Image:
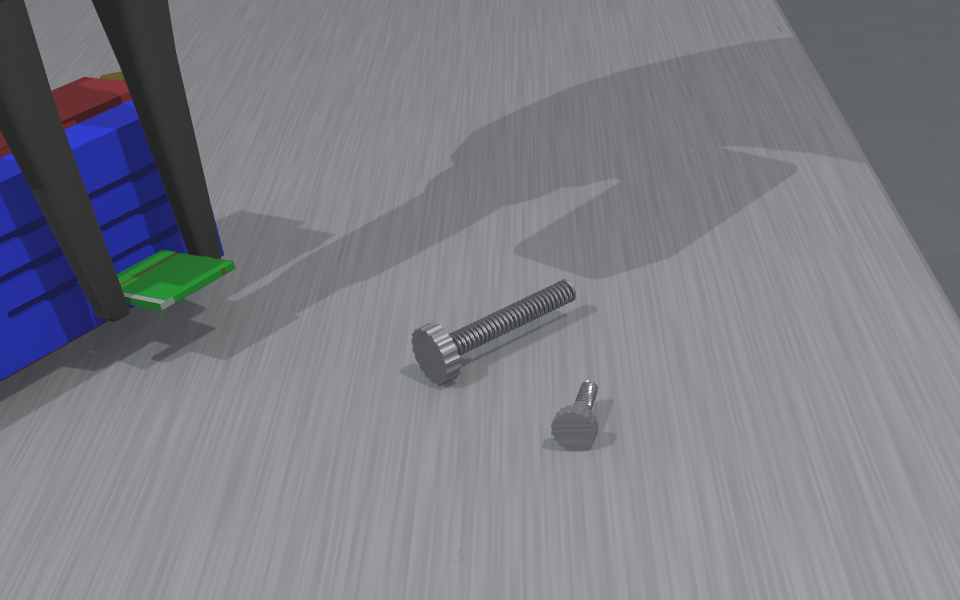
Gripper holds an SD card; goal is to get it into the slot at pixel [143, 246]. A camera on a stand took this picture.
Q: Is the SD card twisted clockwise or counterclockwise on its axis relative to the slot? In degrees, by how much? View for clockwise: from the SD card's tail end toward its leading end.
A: 2° counterclockwise
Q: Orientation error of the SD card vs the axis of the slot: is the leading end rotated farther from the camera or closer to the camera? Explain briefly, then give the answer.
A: If it were straight, the SD card would be seen about 38° from end-on
It's seen about 33° from end-on
Its tail end leans 38 - 33 = 5° closer to the camera, so its leading end points farther from the camera
Answer: Farther
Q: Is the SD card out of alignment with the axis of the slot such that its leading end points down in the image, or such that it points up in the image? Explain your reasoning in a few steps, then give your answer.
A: Leading end at (127, 272)
30 mm back along its center line: (193, 284)
If it were straight, that would be at (201, 289)
The difference has a component of 3.2 px up in the image
At about 4.0 px/mm, that's 3.2 / 4.0 = 0.8 mm
Its tail end leans asin(0.8 / 30) = 2° that way, so its leading end points down in the image
Answer: Down
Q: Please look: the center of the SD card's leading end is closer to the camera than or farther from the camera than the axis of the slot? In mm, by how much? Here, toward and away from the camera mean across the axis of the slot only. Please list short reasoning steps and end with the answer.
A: Leading end at (127, 272), slot at (143, 246)
Gap along the axis ≈ 1.7 mm
Pushed straight in, it lands at (123, 271)
Its miss has a component of 13.7 px closer to the camera
Scale that way ≈ 3.04 px/mm
Offset = 13.7 / 3.04 = 4.5 mm
Answer: 4.5 mm closer
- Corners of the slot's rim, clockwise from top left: (105, 260), (176, 223), (178, 231), (108, 269)
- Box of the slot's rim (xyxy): [105, 223, 178, 269]
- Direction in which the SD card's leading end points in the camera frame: [-0.71, -0.11, 0.69]
